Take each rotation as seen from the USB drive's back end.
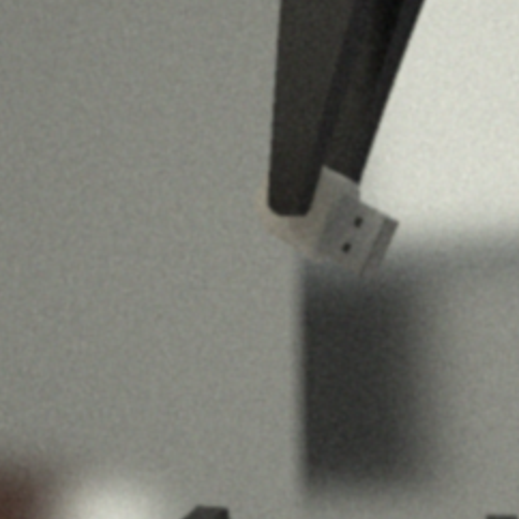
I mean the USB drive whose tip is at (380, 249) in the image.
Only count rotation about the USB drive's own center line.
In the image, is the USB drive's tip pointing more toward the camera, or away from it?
toward
